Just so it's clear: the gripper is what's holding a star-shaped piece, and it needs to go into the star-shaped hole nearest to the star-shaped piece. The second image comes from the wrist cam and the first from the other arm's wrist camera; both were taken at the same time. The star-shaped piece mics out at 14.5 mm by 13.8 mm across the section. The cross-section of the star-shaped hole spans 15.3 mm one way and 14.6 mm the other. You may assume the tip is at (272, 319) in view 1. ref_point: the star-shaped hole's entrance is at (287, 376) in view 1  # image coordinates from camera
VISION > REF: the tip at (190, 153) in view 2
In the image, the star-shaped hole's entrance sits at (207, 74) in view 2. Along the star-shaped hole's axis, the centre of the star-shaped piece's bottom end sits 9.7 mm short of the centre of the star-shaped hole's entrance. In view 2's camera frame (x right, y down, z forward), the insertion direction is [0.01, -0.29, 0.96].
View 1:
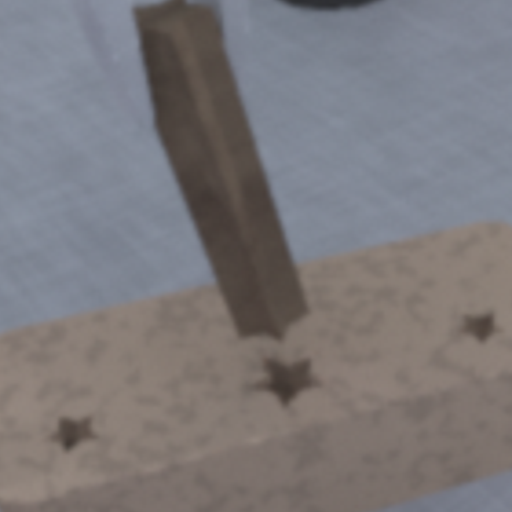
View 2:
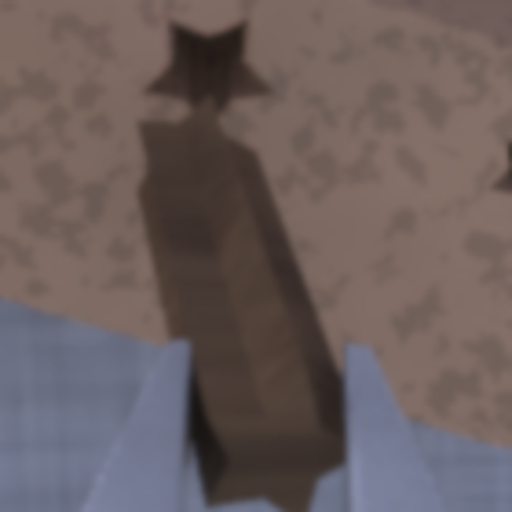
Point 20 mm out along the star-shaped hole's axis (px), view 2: (205, 135)
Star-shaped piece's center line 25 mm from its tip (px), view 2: (219, 253)

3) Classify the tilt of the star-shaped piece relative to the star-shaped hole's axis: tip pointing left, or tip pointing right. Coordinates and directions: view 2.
Left

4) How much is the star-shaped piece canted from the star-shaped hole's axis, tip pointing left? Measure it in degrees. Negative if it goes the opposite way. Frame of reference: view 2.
8
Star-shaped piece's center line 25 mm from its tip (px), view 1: (235, 215)
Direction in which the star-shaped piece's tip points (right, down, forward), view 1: [0.15, 0.68, 0.72]
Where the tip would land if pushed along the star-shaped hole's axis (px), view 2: (192, 123)
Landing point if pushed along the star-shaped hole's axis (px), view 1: (278, 356)
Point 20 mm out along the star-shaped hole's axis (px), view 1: (275, 296)

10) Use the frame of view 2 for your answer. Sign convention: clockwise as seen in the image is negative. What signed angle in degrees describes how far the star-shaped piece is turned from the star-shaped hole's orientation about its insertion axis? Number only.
18

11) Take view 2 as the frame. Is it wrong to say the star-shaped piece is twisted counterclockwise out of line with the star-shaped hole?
No

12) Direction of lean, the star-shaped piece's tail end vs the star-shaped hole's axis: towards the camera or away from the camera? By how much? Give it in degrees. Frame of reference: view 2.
2 deg away

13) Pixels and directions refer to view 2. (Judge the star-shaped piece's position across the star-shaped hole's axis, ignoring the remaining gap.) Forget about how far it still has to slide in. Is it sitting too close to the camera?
No

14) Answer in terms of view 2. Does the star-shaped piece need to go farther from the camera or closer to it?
Closer to the camera, by 6.3 mm.

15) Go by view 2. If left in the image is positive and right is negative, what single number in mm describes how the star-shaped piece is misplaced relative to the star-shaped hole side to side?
+1.5 mm

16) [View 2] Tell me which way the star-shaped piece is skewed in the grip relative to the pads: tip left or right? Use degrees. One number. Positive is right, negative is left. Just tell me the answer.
-10

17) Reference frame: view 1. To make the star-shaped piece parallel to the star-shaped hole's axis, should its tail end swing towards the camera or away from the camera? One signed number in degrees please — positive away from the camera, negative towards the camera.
2
